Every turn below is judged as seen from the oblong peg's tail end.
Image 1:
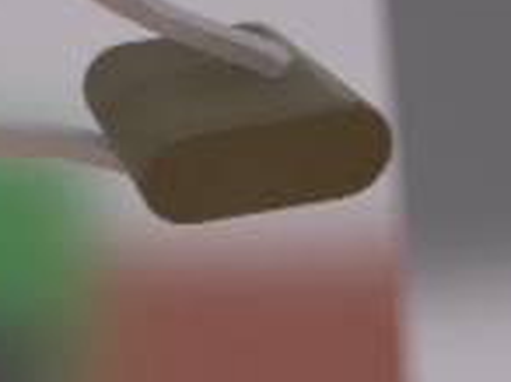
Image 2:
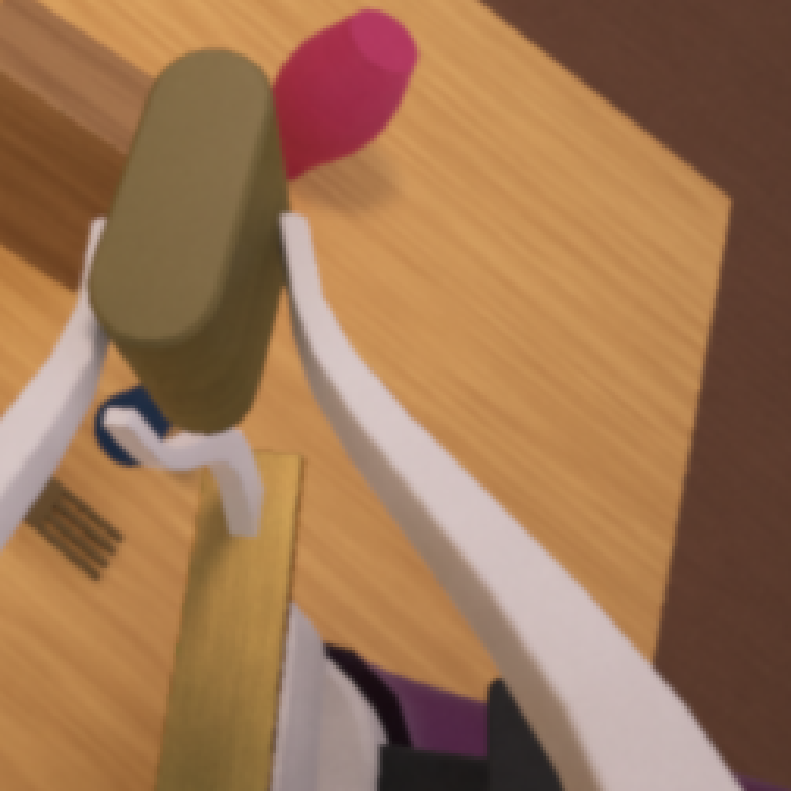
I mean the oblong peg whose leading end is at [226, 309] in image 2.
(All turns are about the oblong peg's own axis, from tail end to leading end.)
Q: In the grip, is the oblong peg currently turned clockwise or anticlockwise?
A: clockwise

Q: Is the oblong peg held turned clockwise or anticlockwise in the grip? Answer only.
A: clockwise
